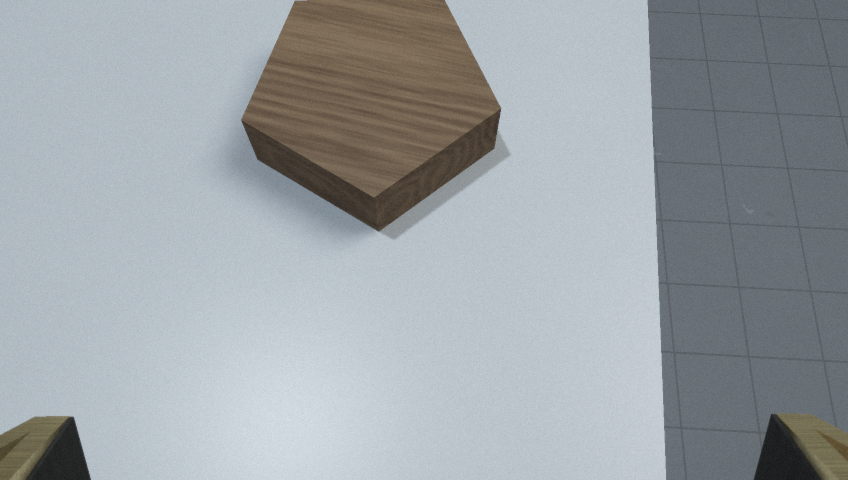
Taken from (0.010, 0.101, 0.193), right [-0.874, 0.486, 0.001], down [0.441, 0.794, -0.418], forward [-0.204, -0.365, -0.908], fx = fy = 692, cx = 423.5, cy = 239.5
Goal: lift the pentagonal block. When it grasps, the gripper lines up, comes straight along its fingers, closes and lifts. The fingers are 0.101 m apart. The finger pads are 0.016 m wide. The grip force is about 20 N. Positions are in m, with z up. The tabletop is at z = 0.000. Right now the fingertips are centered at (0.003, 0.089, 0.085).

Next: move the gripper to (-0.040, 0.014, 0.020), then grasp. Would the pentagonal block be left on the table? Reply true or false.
true

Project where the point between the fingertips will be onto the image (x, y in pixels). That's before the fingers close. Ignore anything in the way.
(428, 175)

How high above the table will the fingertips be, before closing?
0.020 m

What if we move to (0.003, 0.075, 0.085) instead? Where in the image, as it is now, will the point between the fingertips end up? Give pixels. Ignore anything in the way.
(380, 377)

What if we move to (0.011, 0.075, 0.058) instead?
(354, 432)
